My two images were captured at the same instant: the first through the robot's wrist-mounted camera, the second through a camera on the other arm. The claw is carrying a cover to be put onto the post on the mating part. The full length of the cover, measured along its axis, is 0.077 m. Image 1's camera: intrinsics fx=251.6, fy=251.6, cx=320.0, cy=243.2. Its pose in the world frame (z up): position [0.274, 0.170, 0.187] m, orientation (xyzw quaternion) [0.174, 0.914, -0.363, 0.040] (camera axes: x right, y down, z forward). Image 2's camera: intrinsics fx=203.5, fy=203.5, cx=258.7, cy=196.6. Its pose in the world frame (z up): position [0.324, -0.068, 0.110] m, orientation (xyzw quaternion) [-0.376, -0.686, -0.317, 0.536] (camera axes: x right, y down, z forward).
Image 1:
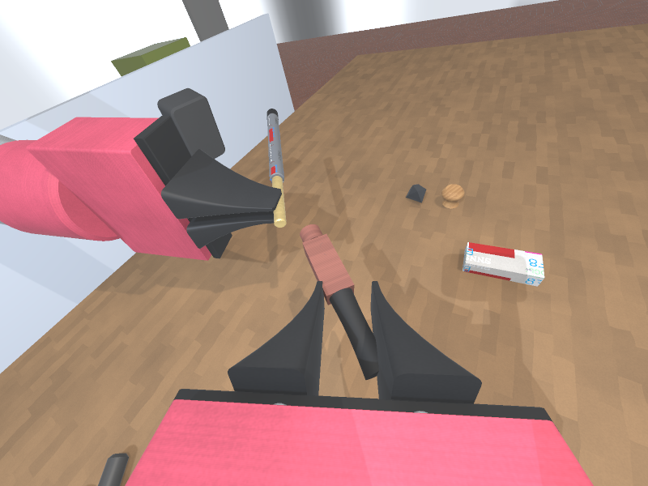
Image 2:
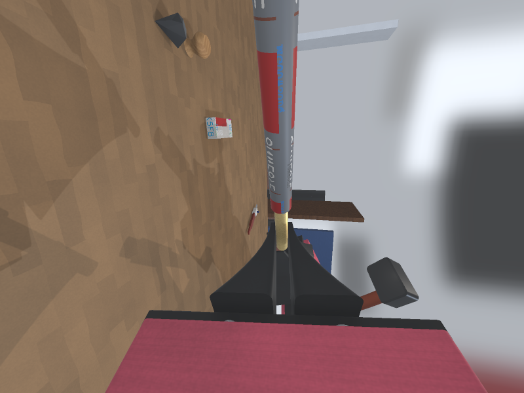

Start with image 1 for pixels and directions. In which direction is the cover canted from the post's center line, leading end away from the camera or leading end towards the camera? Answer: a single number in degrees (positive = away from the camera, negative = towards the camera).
-2
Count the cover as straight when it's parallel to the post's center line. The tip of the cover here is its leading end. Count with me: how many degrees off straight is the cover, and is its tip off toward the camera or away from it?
2 degrees, toward the camera.
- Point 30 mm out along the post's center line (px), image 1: [283, 267]
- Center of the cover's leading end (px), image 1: [309, 231]
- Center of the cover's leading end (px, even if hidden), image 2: [278, 230]
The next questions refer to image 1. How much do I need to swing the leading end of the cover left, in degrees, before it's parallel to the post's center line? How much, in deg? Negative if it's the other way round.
-13
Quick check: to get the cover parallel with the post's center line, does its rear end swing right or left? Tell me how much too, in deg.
Left, 13°
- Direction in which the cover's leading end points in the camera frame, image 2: [-0.07, -0.45, -0.89]
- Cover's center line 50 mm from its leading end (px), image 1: [348, 310]
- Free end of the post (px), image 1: [280, 224]
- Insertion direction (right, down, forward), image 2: [-0.10, -0.64, -0.76]
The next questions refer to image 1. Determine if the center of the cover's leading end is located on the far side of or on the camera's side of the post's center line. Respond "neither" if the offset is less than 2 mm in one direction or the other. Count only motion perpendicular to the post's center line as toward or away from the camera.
neither
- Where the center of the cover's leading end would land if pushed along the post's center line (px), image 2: [278, 225]
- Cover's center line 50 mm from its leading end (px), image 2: [277, 246]
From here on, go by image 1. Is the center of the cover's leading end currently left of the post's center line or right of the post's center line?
Right
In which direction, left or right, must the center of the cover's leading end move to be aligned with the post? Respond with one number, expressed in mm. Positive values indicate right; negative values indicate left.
-15.6
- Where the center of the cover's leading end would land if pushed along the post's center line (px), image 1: [307, 222]
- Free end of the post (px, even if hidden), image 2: [282, 245]
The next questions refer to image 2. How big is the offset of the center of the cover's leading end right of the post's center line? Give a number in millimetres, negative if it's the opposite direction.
-2.1
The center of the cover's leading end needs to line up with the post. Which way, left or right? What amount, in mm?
Right, 2.1 mm
